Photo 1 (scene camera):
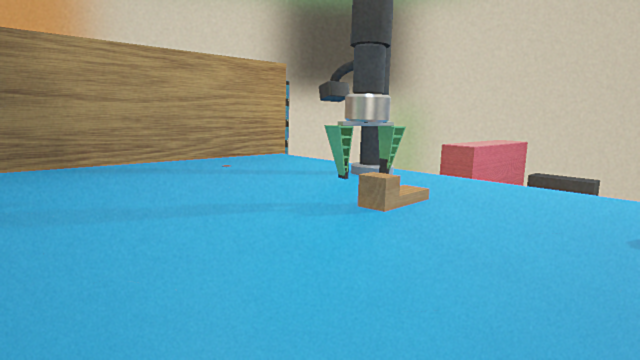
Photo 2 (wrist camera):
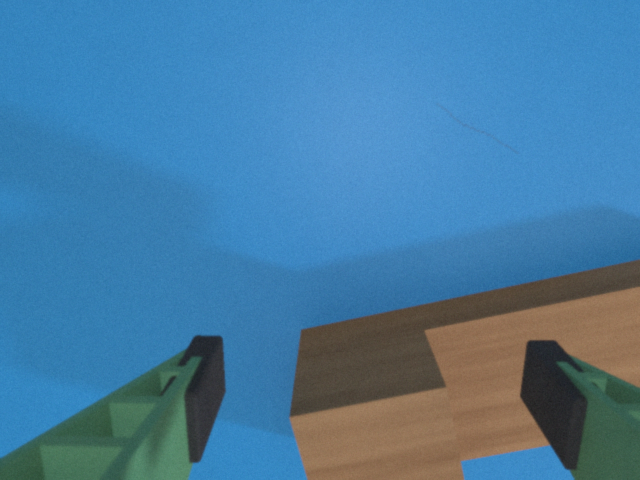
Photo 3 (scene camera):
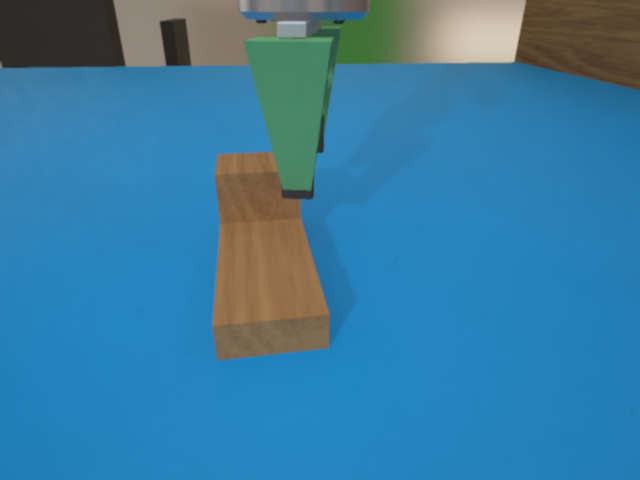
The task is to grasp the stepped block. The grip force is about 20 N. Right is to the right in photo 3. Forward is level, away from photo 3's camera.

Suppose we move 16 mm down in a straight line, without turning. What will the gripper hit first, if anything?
Nothing
